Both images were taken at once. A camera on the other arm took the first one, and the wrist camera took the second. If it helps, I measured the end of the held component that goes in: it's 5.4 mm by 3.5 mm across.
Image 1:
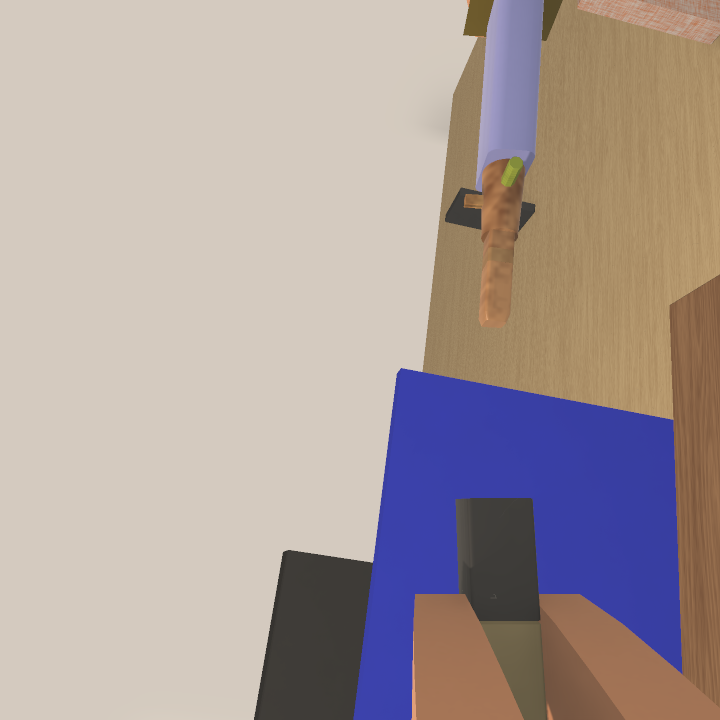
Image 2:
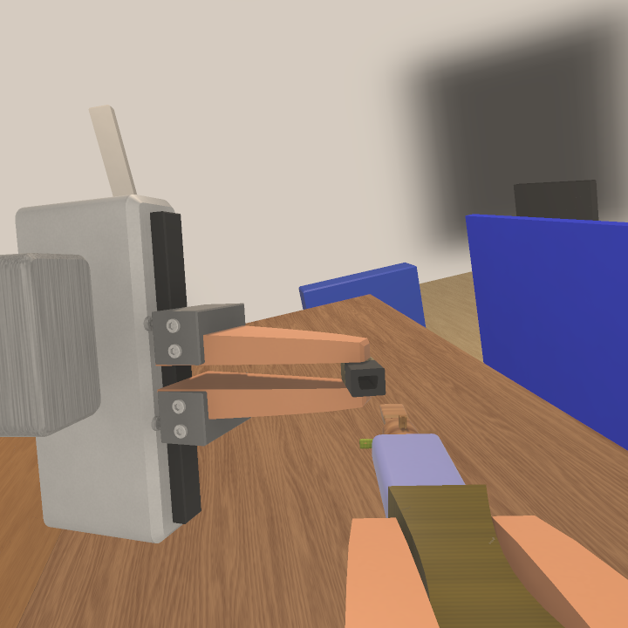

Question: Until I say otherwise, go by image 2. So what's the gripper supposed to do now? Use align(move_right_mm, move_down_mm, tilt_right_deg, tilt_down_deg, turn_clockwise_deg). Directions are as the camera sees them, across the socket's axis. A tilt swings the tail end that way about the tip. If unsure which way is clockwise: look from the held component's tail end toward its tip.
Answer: align(-1.4, -1.7, 4, -6, -1)

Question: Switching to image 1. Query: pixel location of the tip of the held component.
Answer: (493, 324)

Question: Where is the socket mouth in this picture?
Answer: (491, 498)

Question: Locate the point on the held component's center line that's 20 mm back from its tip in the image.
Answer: (502, 186)

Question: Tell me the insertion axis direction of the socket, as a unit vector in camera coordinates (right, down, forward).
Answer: [0.00, 0.97, -0.24]

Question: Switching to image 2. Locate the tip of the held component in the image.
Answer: (390, 409)

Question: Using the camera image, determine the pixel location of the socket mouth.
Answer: (368, 382)

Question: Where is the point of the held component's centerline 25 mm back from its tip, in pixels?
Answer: (408, 456)

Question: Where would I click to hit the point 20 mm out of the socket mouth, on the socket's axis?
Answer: (382, 399)

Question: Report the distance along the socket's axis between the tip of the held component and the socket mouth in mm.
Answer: 23 mm

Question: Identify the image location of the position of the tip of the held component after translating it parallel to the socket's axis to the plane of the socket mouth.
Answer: (373, 388)

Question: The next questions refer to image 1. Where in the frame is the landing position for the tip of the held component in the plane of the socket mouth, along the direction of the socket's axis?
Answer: (503, 498)
